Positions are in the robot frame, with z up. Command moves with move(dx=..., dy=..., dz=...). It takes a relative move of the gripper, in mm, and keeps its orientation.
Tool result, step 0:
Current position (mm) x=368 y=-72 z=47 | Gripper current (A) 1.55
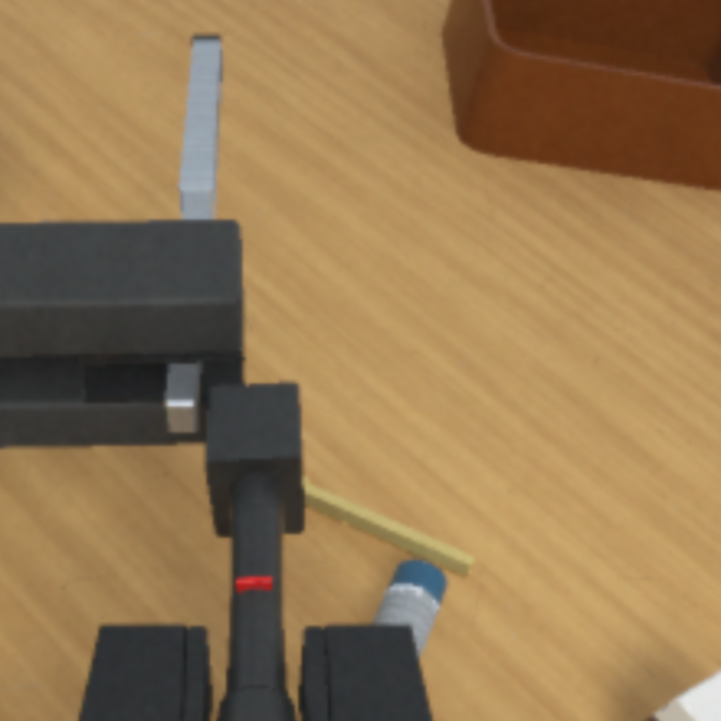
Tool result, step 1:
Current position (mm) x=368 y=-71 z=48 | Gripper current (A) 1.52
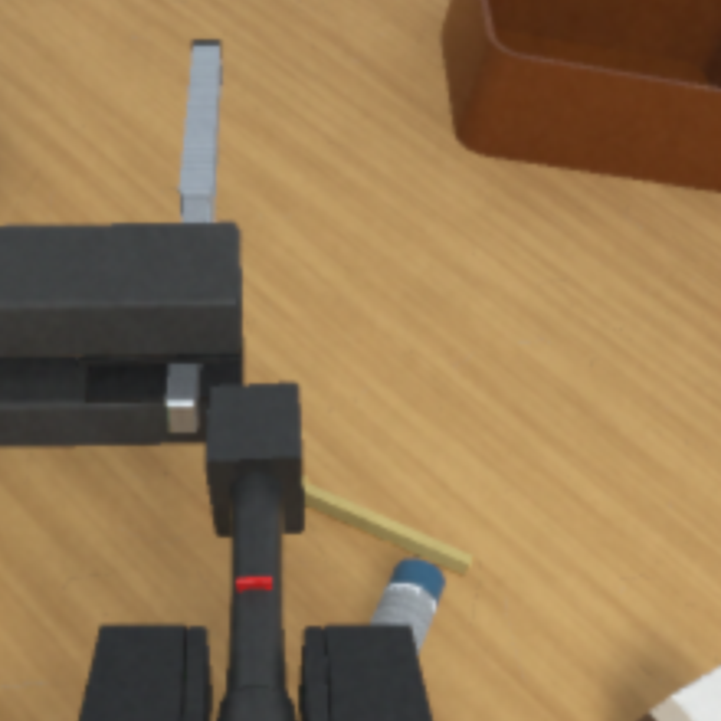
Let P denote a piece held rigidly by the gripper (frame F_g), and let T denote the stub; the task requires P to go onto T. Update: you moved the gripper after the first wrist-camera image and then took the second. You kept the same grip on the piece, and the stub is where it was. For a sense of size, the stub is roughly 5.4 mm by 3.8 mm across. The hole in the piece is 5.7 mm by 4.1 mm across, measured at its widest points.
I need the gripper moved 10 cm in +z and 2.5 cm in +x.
move(dx=25, dy=0, dz=100)
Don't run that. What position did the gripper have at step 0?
x=368 y=-72 z=47
